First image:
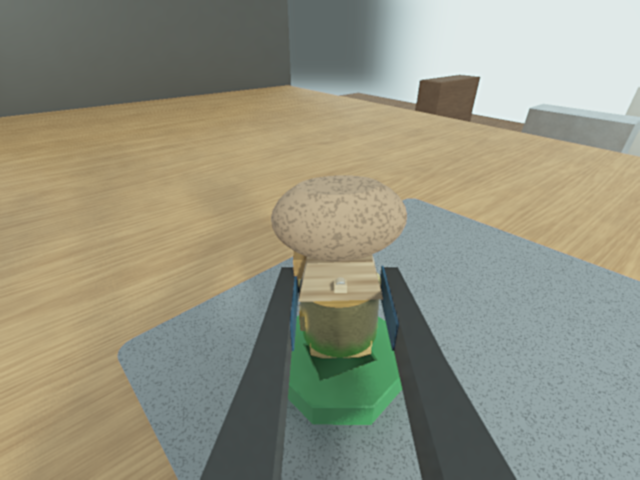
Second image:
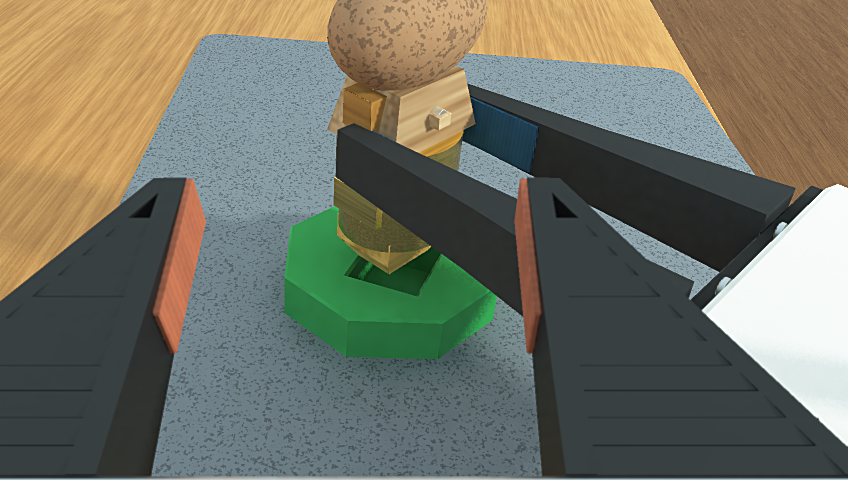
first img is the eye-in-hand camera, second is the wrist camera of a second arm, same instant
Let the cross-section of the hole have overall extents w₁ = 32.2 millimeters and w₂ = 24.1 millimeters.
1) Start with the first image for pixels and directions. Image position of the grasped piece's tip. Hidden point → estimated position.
[339, 346]

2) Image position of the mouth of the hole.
[339, 351]

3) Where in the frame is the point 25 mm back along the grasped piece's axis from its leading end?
[339, 315]

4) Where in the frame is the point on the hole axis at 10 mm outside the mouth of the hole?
[339, 339]

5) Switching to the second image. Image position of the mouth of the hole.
[398, 258]

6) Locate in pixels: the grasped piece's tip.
[393, 252]

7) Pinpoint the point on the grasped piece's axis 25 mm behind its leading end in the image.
[397, 192]

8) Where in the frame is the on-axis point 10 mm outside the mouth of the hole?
[400, 234]

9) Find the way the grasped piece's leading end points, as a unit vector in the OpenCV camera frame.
[-0.08, 0.80, 0.59]

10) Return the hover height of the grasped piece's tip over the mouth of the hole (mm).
1

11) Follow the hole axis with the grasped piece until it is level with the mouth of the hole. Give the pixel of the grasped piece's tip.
[392, 254]

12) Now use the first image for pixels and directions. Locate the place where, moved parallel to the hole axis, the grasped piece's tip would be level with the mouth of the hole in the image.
[339, 347]

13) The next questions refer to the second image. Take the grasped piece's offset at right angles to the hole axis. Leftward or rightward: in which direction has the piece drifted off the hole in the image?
Leftward

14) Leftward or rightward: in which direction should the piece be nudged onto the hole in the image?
Rightward

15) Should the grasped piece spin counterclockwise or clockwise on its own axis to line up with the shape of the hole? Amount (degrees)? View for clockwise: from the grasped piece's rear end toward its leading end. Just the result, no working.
22.2° counterclockwise

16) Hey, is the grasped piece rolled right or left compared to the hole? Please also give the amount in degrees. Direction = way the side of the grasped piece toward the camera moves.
22.2° left

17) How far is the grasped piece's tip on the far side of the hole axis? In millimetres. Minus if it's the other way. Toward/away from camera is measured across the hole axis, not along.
+2

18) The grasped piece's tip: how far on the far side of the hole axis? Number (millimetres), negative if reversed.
+2

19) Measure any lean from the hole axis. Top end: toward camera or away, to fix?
away

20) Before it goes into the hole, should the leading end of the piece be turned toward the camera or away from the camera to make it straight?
toward

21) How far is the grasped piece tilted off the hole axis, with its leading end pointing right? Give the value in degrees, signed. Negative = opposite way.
+0.7
